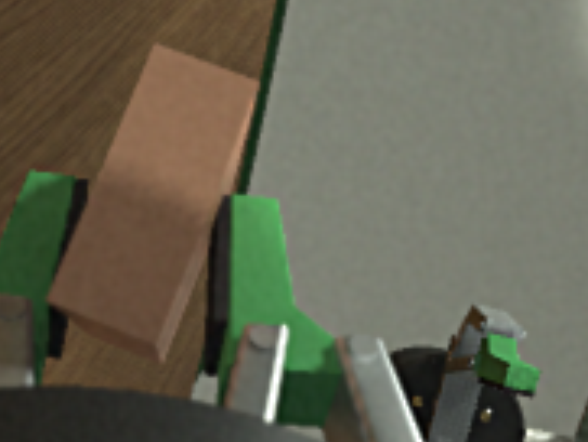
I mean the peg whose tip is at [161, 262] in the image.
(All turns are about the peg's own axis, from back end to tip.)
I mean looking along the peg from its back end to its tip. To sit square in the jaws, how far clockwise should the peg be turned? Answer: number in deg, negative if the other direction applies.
-15
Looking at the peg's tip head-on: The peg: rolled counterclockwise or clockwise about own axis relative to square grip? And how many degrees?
15° counterclockwise
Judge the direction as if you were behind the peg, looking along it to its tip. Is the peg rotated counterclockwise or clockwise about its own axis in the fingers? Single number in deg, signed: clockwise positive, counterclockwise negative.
+15
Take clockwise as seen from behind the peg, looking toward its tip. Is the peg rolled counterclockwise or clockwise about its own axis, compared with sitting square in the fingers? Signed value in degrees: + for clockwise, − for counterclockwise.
+15
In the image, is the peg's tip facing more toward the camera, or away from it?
Away
